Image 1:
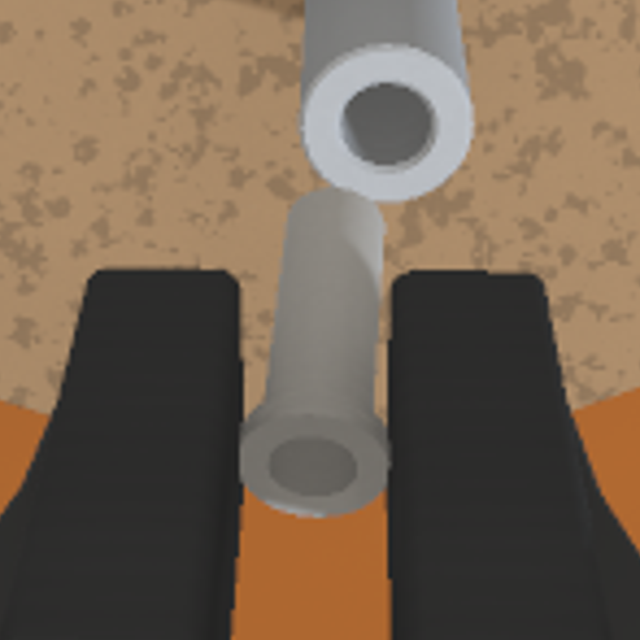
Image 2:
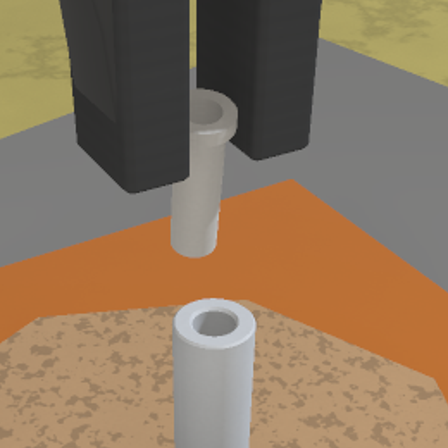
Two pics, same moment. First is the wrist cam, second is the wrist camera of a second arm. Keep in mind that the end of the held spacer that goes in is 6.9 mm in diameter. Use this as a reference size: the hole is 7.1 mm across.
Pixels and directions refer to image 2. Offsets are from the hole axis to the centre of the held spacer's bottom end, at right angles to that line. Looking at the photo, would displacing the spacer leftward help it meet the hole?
No

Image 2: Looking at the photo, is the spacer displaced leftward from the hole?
Yes

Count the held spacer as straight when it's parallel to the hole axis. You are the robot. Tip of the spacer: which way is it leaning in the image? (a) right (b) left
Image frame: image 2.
b

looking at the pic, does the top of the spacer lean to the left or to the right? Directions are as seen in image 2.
right

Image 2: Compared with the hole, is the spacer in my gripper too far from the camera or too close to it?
It's too close to the camera.

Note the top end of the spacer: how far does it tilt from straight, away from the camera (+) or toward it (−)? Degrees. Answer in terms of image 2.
-12°

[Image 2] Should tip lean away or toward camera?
toward
